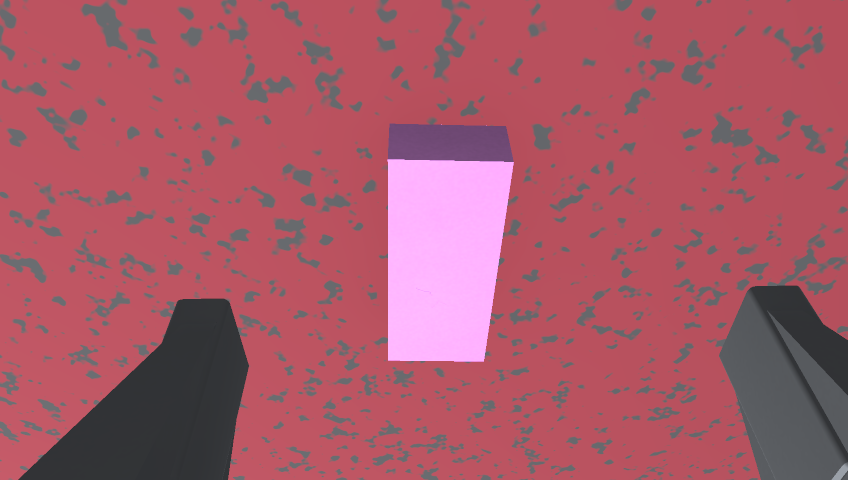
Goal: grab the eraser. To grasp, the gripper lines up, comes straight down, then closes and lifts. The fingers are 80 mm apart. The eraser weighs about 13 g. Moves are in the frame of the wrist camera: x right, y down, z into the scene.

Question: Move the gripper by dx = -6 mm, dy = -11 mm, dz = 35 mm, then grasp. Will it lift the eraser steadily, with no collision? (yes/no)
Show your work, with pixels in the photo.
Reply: Open fingertips: (260, 259) and (628, 250)
Their height above the table: 6 mm
Way in: clear.
The fingers overlap it by 6 mm from their tips.
Width at the pads: 22 mm
Once gripped, the pads press on it head-on.
Weight: about 13 g
Center of mass: (441, 254), 0 mm horizontally from the middle of where it's gripped
The pads can hold that.
Answer: yes
